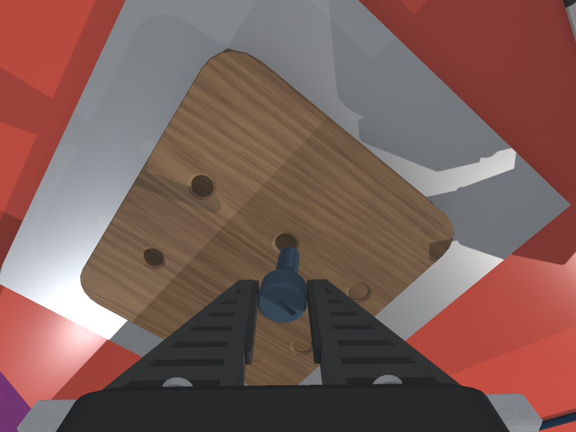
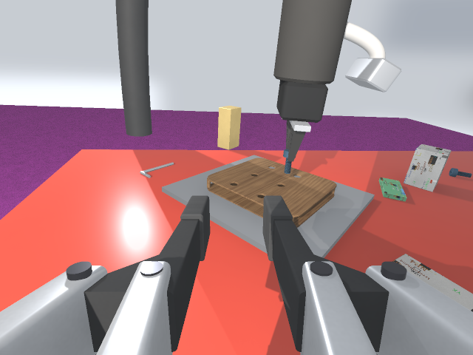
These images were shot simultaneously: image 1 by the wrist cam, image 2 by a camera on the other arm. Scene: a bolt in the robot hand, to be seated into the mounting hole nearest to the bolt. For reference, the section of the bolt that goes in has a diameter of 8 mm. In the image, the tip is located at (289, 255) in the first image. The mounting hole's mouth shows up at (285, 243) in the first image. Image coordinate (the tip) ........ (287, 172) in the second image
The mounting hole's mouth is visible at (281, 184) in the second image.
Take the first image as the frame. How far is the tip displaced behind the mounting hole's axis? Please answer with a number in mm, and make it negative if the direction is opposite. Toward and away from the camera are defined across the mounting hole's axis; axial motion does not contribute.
-5.0
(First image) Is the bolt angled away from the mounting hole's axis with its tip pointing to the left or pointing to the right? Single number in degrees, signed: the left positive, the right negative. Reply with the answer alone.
-4
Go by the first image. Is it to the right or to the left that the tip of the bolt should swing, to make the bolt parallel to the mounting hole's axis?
left
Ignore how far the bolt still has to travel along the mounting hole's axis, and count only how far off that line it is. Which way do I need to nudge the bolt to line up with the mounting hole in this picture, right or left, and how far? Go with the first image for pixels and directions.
Left, 1.8 mm
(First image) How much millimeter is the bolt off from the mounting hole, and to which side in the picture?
1.8 mm to the right
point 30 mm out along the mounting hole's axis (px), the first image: (283, 284)
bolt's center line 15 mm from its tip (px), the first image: (285, 278)
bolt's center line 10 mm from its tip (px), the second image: (288, 165)
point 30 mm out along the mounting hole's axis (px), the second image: (284, 163)
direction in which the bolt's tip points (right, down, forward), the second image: [-0.05, 0.94, 0.35]
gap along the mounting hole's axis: 18.1 mm
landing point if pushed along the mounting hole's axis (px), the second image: (285, 185)
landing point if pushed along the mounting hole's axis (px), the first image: (290, 233)
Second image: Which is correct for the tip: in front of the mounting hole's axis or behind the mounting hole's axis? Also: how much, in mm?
1.1 mm in front
